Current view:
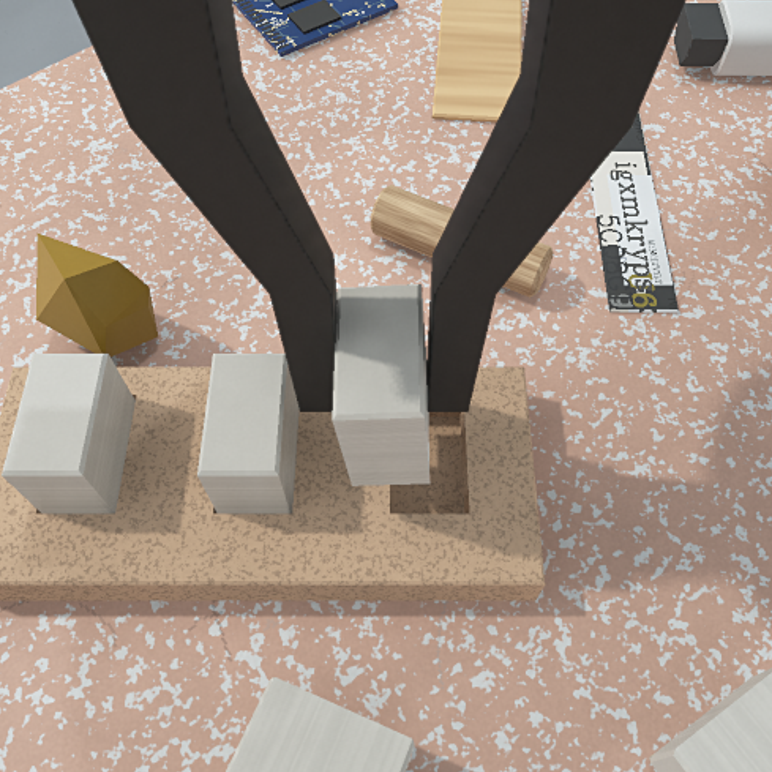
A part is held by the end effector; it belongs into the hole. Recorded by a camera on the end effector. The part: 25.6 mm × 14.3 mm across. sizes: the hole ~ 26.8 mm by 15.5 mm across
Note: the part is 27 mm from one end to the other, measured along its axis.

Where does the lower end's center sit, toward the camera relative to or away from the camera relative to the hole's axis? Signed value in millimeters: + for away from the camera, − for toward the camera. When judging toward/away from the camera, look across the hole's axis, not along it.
0.6
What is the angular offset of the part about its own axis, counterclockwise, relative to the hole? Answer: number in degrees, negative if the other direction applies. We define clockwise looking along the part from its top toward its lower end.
0
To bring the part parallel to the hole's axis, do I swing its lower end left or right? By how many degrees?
Left, 4 deg
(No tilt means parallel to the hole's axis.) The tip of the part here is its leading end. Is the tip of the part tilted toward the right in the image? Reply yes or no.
yes
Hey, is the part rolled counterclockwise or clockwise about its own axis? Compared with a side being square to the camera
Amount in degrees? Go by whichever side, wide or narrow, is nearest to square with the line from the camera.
Clockwise, 8 deg
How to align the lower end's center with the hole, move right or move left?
Right
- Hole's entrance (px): [428, 451]
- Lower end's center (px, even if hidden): [391, 424]
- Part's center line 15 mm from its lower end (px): [384, 384]
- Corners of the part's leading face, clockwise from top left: [358, 372], [423, 369], [426, 481], [356, 483]
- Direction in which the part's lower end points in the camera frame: [0.08, 0.46, 0.88]
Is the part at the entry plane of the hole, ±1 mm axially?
No
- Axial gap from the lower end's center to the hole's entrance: 9.8 mm
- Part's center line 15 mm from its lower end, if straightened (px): [391, 384]
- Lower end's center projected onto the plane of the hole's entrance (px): [391, 447]
